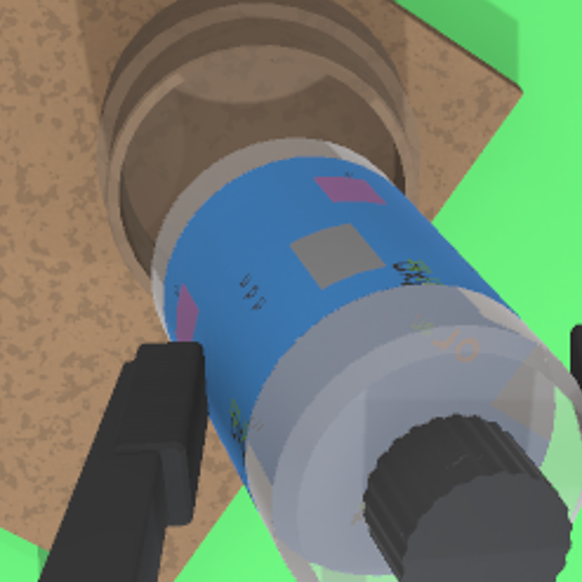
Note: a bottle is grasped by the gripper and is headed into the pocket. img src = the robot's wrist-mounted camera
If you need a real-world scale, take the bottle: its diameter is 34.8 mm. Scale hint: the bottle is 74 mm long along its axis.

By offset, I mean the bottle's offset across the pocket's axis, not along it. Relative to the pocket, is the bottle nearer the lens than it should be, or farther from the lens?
Farther
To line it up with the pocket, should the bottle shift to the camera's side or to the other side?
the camera's side
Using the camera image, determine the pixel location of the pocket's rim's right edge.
[405, 185]
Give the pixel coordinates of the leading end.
[281, 260]
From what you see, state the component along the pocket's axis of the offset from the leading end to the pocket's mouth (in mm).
14.6
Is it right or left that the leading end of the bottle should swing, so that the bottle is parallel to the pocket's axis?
Right
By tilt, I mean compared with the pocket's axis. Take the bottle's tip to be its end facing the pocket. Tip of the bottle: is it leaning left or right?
Left.
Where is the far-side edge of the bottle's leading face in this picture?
[291, 365]
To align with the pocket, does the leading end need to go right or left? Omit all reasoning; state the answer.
Left
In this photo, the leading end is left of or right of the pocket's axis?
Right
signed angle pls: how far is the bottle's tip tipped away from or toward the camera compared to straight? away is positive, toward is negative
-3°
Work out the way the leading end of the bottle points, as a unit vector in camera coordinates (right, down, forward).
[-0.37, -0.42, 0.83]
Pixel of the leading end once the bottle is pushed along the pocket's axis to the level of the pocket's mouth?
[277, 222]
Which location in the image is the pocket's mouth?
[264, 198]
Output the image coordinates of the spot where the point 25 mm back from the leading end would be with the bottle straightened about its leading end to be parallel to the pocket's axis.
[290, 338]
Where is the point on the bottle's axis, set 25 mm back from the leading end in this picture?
[338, 340]
